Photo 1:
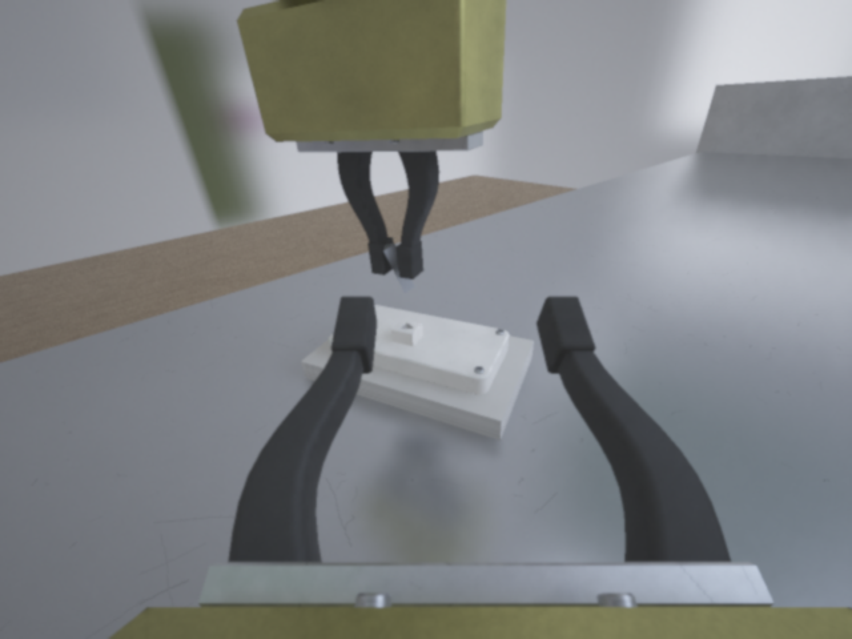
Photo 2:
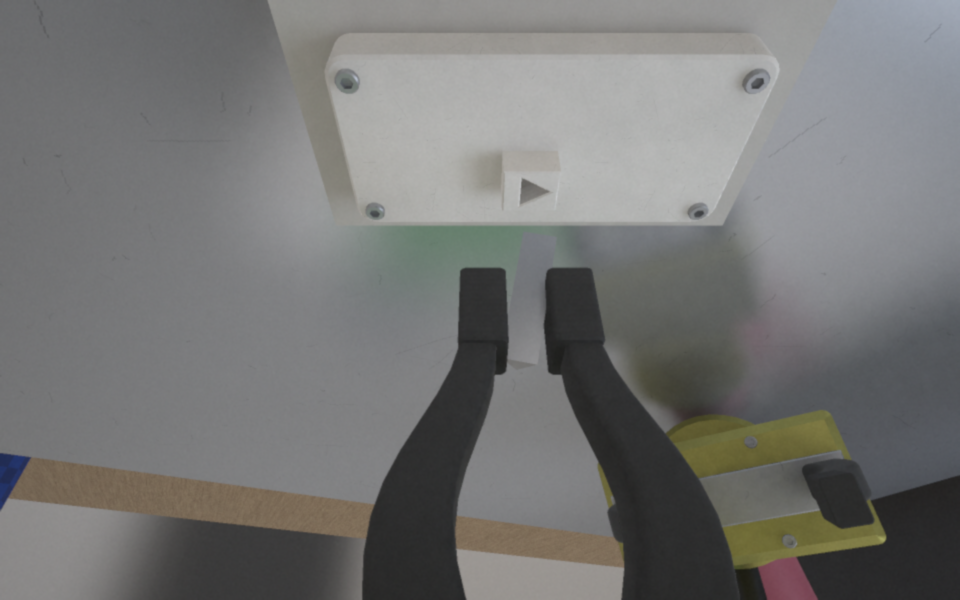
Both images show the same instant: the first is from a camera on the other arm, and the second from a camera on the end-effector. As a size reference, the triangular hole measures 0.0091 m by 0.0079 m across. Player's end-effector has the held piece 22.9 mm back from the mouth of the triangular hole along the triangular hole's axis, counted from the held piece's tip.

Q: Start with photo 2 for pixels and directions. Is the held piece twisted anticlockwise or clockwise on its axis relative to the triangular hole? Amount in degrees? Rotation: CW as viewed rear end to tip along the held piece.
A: 29 degrees anticlockwise

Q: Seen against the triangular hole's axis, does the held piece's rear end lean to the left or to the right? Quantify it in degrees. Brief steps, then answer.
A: Tip at (539, 239)
20 mm back along its center line: (525, 319)
If it were straight, that would be at (546, 308)
The difference has a component of 22.1 px to the left
At about 4.86 px/mm, that's 22.1 / 4.86 = 4.5 mm
Its rear end leans asin(4.5 / 20) = 13° that way, so its tip points to the right
Answer: 13 degrees left

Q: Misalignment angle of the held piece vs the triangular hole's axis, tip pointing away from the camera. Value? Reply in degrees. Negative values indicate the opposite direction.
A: -13

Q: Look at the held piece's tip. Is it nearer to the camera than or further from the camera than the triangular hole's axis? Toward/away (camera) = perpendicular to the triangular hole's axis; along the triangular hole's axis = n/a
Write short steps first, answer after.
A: Photo 2: tip at (539, 239), triangular hole at (530, 192)
Photo 1: tip at (407, 289), triangular hole at (406, 326)
Let g be the gap along the axis, d the offset away from photo 2's camera, and s the offset to the right in photo 2
s ≈ 1.0 mm
In photo 2 it looks 10.5 mm out along the axis: 0.64 g + 0.77 d = 10.5
In photo 1 it looks 21.9 mm out along the axis: 0.85 g - 0.48 d - 0.2 s = 21.9
Solving: g = 22.9 mm, d = -5.4 mm
Answer: Nearer

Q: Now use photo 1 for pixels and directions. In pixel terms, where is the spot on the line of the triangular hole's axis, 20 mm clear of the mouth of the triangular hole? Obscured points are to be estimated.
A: (403, 297)

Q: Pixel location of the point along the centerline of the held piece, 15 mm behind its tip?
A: (398, 268)

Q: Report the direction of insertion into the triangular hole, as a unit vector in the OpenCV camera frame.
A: [0.06, 0.86, 0.51]

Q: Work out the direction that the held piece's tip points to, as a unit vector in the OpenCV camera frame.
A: [0.34, 0.72, 0.60]

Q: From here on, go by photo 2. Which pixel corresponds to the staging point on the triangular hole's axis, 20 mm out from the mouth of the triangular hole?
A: (535, 246)

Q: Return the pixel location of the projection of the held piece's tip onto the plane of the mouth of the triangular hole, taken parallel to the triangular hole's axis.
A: (532, 175)

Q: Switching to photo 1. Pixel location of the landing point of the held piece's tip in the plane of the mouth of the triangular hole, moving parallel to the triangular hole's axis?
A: (410, 322)

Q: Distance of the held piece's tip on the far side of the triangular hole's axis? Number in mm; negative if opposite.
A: 4.6
